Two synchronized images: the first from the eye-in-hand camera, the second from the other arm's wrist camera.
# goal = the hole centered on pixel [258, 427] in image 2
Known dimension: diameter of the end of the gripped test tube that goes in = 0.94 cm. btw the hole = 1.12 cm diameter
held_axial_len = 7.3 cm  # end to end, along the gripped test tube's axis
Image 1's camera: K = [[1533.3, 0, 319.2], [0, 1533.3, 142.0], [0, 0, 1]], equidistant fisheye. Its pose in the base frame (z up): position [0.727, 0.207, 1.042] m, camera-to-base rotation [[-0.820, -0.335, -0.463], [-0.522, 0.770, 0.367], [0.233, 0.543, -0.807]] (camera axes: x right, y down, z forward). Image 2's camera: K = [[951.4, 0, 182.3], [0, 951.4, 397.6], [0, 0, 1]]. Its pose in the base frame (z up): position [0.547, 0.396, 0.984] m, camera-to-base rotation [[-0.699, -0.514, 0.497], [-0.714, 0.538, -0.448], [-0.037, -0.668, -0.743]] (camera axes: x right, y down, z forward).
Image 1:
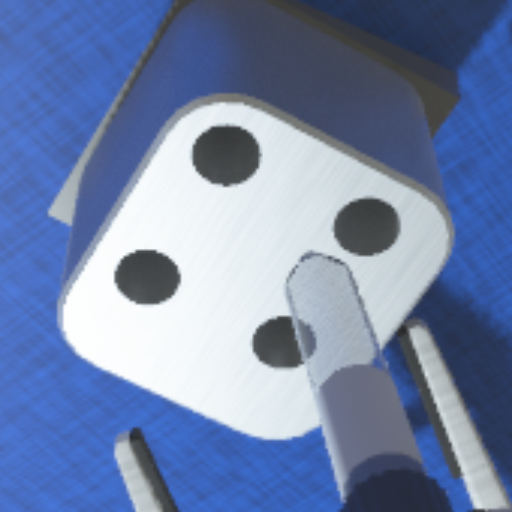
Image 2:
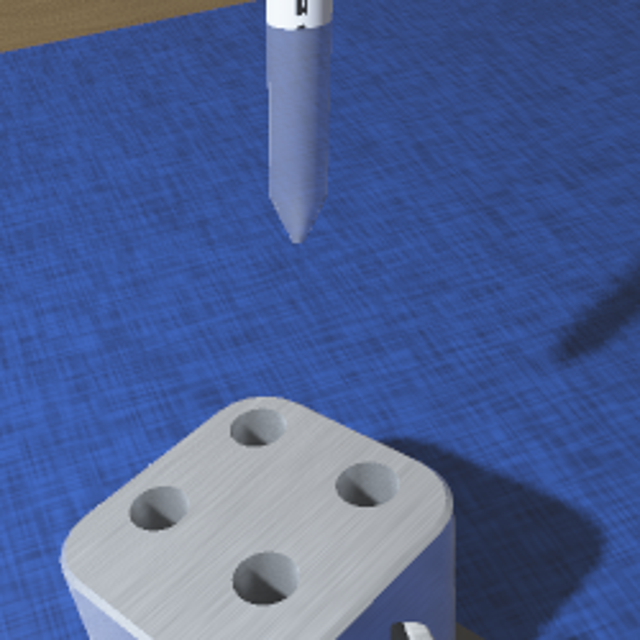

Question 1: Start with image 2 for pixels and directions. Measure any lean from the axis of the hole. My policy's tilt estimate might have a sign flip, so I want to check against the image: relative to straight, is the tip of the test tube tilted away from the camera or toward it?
The tip is tilted toward the camera.

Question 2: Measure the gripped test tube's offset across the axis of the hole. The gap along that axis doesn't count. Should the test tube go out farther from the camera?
No

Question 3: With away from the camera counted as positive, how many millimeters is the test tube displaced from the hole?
1 mm

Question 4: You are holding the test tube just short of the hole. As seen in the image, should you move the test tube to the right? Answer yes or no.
No
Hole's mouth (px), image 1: (226, 155)
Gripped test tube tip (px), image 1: (310, 258)
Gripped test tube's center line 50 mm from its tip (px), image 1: (379, 468)
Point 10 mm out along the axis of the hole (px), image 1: (226, 185)
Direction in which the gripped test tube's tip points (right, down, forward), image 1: [-0.15, -0.39, 0.91]
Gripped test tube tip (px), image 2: (298, 240)
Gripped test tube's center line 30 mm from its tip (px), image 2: (299, 60)
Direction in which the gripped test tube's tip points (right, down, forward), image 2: [0.07, 0.80, 0.59]
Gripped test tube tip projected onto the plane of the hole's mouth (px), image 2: (321, 414)
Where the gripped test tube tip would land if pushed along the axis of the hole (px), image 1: (299, 129)

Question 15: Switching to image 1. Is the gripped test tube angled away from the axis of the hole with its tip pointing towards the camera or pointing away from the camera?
Away

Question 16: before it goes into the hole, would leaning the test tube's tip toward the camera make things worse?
no
